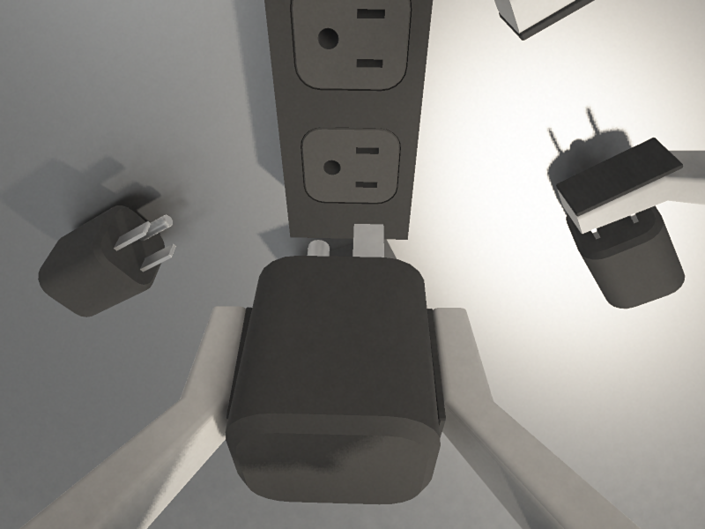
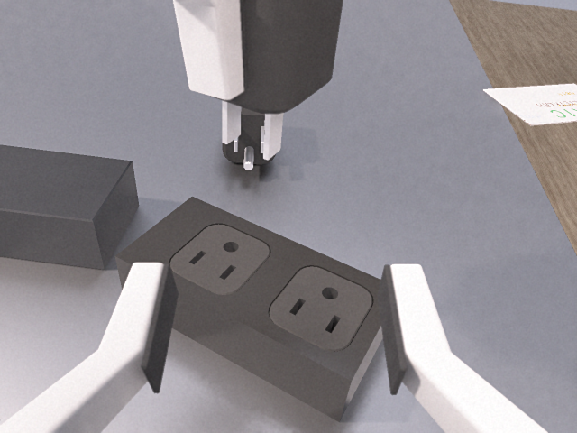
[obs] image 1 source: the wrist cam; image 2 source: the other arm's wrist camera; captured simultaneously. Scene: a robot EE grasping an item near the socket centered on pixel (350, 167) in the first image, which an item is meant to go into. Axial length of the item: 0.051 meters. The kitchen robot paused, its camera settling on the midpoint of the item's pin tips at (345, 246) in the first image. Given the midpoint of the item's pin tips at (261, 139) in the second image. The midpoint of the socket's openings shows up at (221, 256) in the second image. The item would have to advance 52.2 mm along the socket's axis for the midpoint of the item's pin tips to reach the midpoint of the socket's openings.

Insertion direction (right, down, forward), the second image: [-0.08, 0.76, 0.64]

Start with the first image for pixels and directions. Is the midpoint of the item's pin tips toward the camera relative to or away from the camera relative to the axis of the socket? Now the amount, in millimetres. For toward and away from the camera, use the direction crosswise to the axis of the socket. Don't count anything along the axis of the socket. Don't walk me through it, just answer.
Toward, 14 mm
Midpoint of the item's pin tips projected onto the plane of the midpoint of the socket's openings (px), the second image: (254, 273)
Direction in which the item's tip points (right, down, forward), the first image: [0.03, -0.70, 0.71]
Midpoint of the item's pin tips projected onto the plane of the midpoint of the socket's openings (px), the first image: (351, 127)
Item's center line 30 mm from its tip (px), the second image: (267, 26)
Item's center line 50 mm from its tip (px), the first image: (333, 464)
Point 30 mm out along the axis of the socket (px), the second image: (220, 187)
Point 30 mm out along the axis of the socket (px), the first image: (347, 230)
